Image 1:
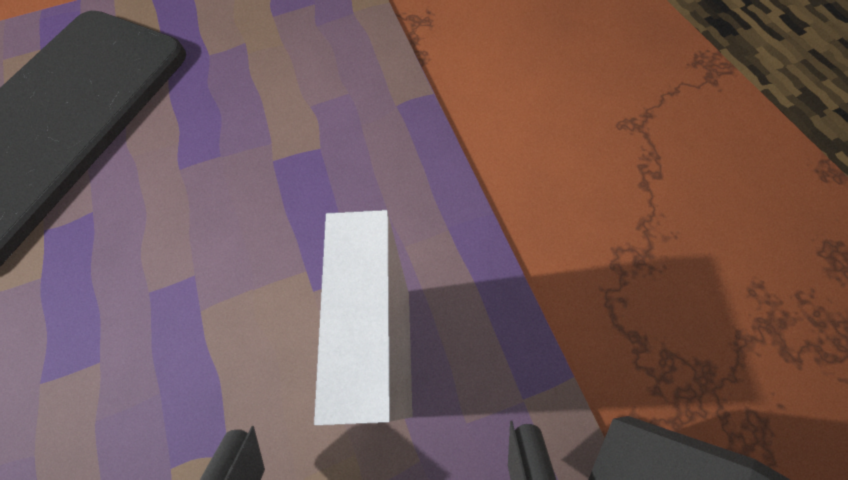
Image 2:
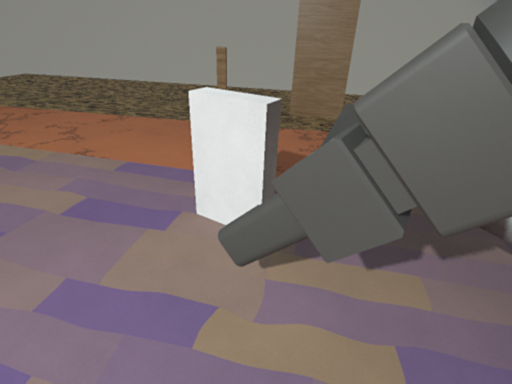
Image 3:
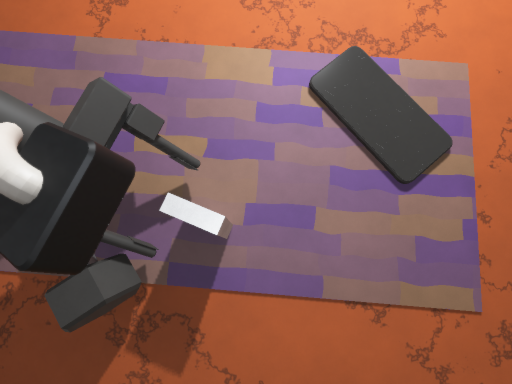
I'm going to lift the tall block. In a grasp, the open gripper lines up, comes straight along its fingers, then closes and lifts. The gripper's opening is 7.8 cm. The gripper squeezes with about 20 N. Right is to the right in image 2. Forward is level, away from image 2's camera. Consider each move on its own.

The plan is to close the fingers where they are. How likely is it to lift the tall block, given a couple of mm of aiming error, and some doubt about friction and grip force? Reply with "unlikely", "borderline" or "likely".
borderline

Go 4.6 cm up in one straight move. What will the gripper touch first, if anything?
Nothing

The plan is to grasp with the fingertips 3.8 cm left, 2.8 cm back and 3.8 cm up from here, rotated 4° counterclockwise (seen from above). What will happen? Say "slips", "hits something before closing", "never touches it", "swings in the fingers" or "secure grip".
hits something before closing

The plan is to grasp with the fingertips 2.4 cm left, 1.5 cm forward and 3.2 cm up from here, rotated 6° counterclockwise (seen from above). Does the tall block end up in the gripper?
Yes

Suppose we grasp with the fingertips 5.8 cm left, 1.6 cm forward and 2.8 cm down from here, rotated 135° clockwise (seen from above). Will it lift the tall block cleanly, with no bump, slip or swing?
No.

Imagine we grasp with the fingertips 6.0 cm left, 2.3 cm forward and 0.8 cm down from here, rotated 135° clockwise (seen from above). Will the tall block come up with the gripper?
No.

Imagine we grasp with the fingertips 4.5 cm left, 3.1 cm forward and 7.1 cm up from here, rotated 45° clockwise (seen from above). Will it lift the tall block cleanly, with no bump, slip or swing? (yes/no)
no

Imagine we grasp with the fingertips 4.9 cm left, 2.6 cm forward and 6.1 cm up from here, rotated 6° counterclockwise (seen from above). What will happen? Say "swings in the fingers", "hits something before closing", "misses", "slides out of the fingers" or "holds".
slides out of the fingers

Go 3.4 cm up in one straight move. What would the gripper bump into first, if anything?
Nothing

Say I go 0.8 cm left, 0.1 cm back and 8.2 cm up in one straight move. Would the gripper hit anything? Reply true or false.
false
